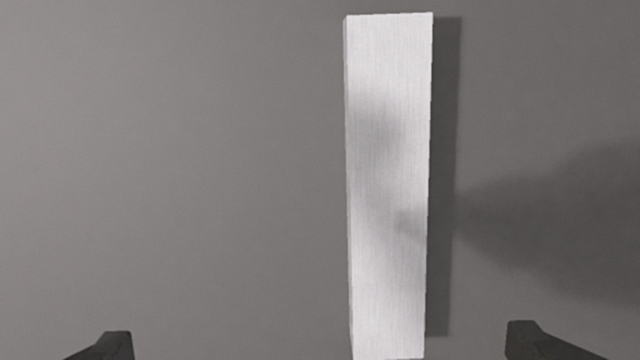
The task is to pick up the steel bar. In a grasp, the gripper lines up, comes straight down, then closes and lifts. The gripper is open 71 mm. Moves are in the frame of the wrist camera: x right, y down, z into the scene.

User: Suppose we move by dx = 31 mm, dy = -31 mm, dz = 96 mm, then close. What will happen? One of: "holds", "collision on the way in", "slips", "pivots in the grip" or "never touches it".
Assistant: holds

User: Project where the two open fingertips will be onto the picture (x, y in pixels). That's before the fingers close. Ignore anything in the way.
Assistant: (308, 181) and (481, 177)

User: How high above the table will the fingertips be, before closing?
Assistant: 11 mm

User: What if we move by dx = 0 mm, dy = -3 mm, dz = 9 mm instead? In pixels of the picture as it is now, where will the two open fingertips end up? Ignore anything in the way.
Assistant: (152, 316) and (486, 307)

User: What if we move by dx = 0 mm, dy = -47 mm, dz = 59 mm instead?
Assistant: (211, 132) and (428, 127)

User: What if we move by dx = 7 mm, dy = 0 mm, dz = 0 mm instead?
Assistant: (173, 347) and (543, 338)

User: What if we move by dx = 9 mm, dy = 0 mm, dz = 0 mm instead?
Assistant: (179, 347) and (549, 337)
